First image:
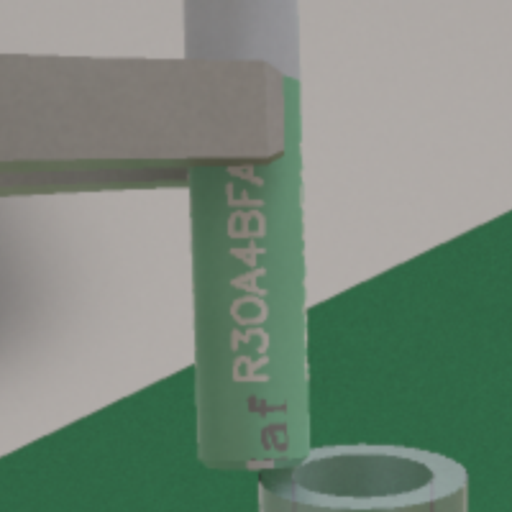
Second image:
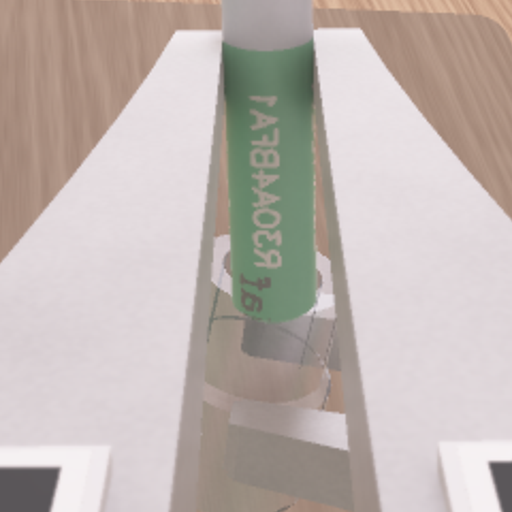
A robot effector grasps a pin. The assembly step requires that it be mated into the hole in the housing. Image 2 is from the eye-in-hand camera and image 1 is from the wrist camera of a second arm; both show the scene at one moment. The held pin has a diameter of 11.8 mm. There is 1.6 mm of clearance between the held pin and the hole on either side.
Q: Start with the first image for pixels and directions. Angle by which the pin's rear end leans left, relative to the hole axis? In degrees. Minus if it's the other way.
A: 1

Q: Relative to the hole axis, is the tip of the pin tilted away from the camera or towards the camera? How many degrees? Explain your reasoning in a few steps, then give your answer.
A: If it were straight, the pin would be seen about 73° from end-on
It's seen about 86° from end-on
Its rear end leans 86 - 73 = 13° away from the camera, so its tip points towards the camera
Answer: 13 deg towards

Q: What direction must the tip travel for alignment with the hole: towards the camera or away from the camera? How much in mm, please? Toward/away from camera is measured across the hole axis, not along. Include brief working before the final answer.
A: The first image: tip at (254, 465), hole at (362, 474)
The second image: tip at (274, 303), hole at (273, 270)
Let g be the gap along the axis, d the offset away from the first image's camera, and s the offset to the right in the first image
s ≈ -11.5 mm
In the first image it looks 1.0 mm out along the axis: 0.95 g + 0.31 d + 0.01 s = 1.0
In the second image it looks 1.3 mm across the axis (right is positive): -1.0 d - 0.09 s = 1.3
Solving: g = 1.3 mm, d = -0.3 mm
Answer: 0.3 mm away

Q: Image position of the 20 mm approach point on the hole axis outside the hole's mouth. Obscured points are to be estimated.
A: (362, 287)

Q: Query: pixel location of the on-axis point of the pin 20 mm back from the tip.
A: (248, 274)

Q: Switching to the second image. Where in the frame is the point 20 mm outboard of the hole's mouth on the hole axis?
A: (302, 148)

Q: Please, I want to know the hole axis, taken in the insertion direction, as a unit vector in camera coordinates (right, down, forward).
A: [-0.21, 0.94, 0.28]

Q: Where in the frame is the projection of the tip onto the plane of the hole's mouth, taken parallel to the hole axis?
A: (272, 311)

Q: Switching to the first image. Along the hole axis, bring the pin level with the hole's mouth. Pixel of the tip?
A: (254, 477)
